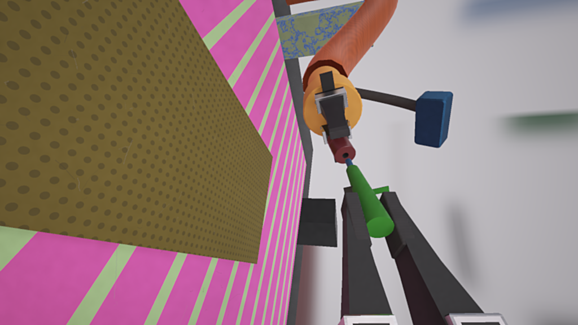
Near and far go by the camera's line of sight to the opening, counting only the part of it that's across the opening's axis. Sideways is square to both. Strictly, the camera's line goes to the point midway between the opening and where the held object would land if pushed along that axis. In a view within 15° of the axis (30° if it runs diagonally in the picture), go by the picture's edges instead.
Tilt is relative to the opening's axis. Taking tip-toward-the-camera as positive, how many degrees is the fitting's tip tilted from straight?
-12.7 degrees
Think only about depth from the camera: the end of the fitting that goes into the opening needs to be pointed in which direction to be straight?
Toward the camera
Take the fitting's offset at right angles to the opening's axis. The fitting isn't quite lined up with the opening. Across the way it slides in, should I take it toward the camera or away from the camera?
away
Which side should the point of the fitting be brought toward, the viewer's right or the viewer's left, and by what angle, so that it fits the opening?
The viewer's left, 1.7°
